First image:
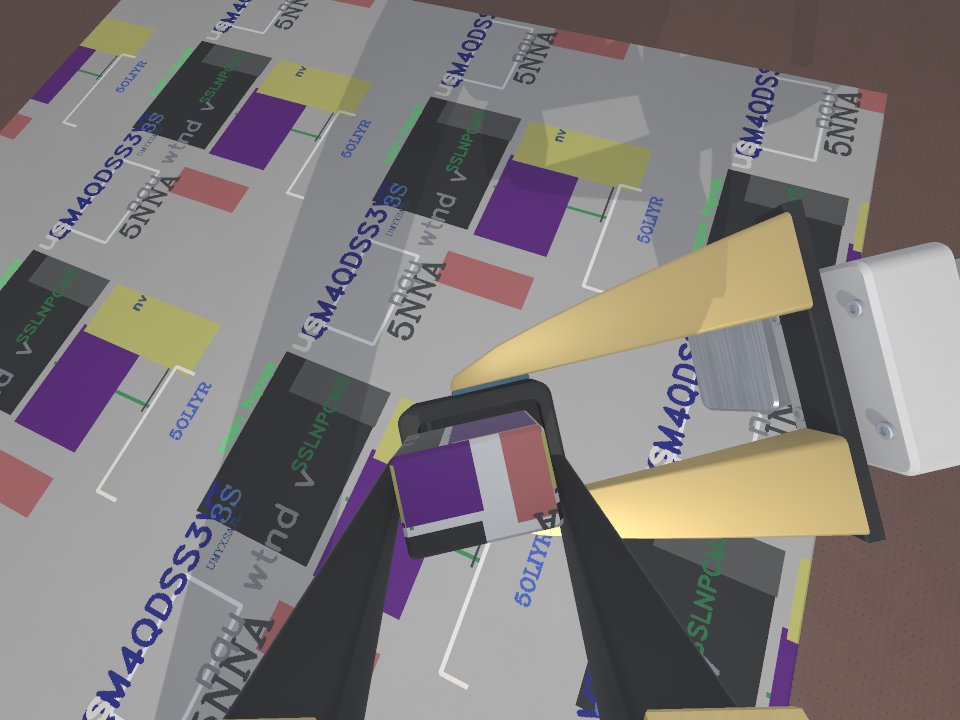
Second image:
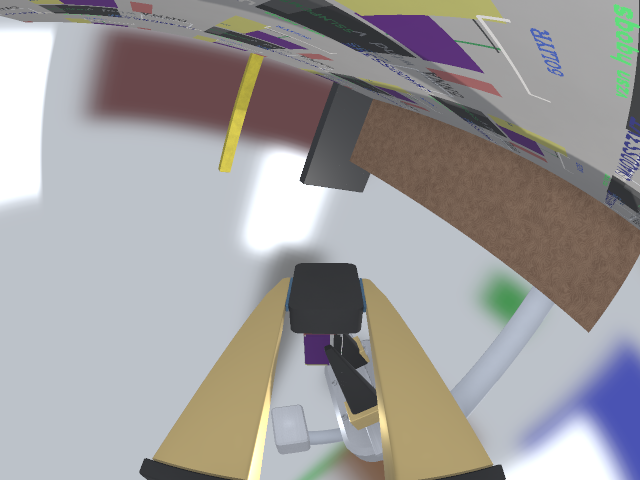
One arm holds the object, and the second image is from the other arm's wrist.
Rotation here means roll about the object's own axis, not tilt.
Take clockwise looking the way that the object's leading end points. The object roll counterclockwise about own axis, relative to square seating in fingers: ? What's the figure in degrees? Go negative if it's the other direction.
11.4

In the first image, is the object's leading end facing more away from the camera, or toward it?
Away

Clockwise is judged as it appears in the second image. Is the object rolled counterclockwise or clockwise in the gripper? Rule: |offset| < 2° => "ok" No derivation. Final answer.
Clockwise
